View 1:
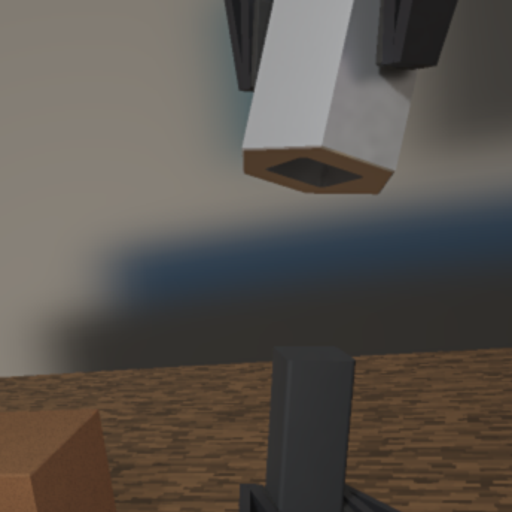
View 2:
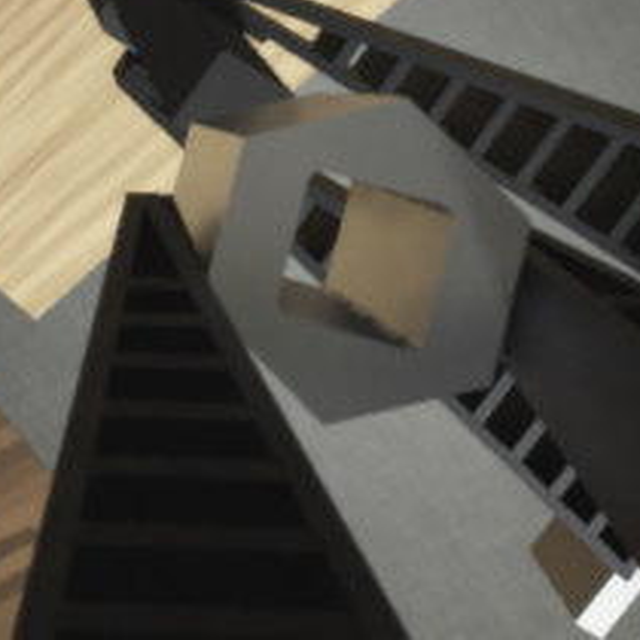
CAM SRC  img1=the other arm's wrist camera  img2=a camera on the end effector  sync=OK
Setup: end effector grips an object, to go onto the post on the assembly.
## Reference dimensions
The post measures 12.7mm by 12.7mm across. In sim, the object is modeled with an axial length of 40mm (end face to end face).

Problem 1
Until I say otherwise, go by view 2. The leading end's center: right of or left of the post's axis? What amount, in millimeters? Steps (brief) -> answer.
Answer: Leading end at (283, 216), post at (234, 110)
Gap along the axis ≈ 33.4 mm
Pushed straight on, it lands at (224, 123)
Its miss has a component of 10.2 px left
Scale that way ≈ 7.26 px/mm
Offset = 10.2 / 7.26 = 1.4 mm
So: 1.4 mm left

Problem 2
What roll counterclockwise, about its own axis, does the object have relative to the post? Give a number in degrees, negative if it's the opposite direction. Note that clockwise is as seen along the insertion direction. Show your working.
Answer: Across its leading end, its midline runs from (252, 335) to (313, 99)
Matched to the post, that would run from (217, 319) to (348, 115)
So it's rolled about 17° counterclockwise
So: 17

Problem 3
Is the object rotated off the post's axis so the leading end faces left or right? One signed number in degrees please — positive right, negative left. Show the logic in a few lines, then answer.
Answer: Leading end at (283, 216)
30 mm back along its center line: (340, 246)
If it were straight, that would be at (360, 337)
The difference has a component of 20.4 px left
At about 10.48 px/mm, that's 20.4 / 10.48 = 1.9 mm
Its rear end leans asin(1.9 / 30) = 4° that way, so its leading end points right
So: 4

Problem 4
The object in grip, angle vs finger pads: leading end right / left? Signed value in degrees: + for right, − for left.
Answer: 4

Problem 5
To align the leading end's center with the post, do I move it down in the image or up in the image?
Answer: up

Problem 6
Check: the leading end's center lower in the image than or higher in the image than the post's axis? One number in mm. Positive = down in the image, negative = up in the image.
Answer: 1.9

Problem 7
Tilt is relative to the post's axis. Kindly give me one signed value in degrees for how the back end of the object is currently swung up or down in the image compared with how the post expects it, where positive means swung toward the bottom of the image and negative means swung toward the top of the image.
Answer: -17°

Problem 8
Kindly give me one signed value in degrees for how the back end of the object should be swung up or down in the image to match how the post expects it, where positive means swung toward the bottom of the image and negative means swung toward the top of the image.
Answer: +17°
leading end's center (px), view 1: (312, 173)
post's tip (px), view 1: (313, 353)
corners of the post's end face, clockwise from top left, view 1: (272, 346), (335, 346), (357, 360), (287, 360)
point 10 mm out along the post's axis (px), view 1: (316, 301)
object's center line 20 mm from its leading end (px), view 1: (336, 64)
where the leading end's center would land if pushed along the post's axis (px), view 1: (300, 353)

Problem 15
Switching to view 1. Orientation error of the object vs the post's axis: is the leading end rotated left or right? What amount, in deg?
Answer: 8 deg left

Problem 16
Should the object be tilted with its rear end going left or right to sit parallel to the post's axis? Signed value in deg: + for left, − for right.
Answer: 8
